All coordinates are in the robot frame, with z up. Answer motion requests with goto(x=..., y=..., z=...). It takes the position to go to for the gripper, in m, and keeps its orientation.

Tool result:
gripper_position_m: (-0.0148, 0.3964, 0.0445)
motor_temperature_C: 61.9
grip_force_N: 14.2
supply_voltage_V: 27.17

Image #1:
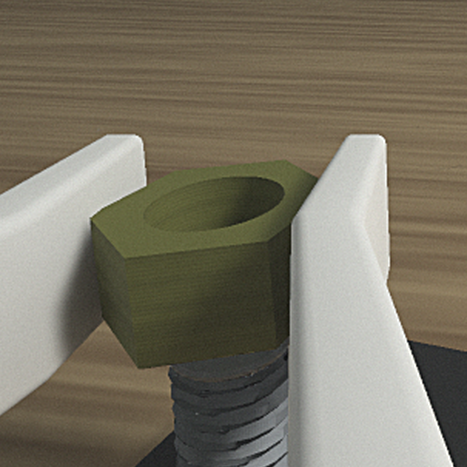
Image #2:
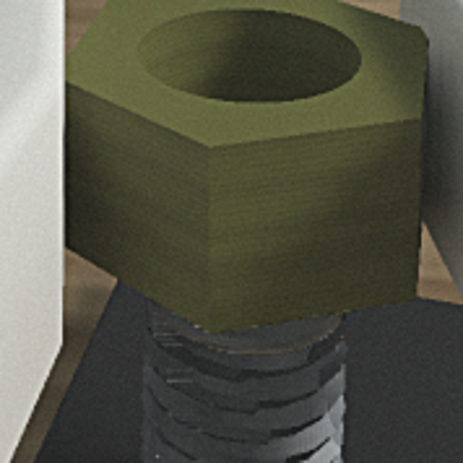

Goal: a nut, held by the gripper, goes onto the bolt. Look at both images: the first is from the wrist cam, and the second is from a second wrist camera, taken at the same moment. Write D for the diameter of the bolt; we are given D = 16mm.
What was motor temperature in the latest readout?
61.9 C
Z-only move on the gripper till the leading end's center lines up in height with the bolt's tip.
goto(x=-0.0148, y=0.3964, z=0.0387)
